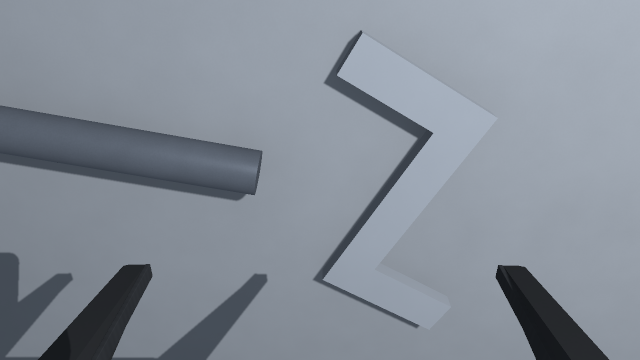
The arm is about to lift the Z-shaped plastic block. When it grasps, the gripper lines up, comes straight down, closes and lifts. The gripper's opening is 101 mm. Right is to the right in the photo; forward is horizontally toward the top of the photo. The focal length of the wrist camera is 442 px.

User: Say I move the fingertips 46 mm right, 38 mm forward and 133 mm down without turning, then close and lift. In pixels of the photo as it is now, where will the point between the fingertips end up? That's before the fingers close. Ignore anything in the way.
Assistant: (411, 50)

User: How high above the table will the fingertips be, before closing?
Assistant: 3 mm

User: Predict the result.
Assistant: It slips out as the fingers close.
